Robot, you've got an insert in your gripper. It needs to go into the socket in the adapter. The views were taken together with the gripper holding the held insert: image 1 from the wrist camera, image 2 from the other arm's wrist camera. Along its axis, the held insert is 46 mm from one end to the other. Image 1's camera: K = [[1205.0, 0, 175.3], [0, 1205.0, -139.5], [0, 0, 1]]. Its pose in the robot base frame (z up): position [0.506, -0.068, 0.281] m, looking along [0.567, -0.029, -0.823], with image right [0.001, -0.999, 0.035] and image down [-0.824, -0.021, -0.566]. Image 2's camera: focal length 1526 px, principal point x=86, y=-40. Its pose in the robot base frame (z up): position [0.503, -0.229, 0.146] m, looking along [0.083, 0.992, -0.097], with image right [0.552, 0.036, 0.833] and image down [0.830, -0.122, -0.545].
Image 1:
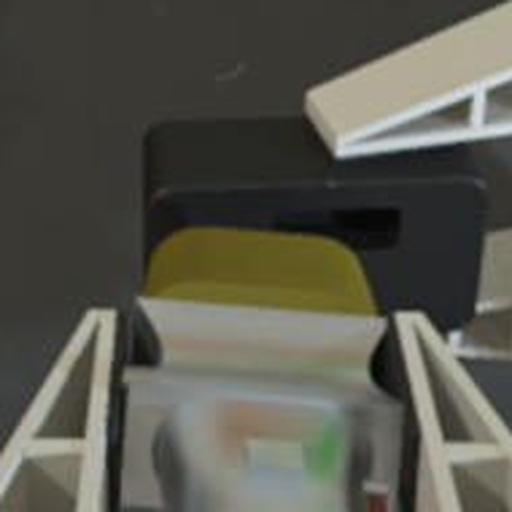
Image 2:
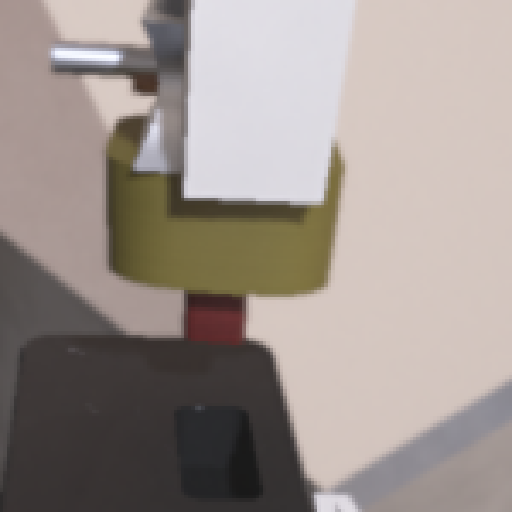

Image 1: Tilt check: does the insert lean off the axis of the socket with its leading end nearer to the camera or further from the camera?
further

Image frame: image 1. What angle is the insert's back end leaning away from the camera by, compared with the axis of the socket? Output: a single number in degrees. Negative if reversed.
-3

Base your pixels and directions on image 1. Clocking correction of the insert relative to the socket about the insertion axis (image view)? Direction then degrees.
CCW 4 deg

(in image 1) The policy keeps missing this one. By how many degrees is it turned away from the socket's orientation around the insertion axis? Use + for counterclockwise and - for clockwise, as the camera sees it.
-4°

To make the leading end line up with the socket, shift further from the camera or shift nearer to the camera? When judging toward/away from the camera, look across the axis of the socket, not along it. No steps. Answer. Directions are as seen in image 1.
further

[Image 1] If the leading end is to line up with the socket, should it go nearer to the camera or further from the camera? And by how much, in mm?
further, 3 mm

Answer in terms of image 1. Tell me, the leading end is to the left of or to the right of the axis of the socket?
left

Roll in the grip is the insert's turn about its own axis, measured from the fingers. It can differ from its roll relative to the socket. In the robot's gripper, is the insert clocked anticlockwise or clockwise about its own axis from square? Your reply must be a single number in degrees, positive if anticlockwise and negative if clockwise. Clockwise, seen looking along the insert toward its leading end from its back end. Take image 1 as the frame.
-5
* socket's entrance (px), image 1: x=336, y=230
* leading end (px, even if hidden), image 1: x=251, y=268
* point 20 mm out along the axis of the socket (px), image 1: x=367, y=337
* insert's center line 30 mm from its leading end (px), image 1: x=262, y=452
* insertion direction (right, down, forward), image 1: [-0.06, -0.36, 0.93]
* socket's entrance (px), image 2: x=216, y=450
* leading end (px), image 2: x=214, y=316
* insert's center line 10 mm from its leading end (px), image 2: x=219, y=216
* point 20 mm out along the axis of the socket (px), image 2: x=222, y=240
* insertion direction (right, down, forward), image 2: [-0.01, 0.99, 0.17]
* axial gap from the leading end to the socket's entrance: 8 mm
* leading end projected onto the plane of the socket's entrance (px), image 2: x=212, y=388
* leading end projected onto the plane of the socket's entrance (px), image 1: x=244, y=230

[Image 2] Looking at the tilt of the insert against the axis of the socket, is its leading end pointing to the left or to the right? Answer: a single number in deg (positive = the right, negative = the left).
-2

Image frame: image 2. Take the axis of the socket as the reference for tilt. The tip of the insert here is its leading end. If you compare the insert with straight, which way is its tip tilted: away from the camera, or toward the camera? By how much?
Toward the camera, 5 degrees
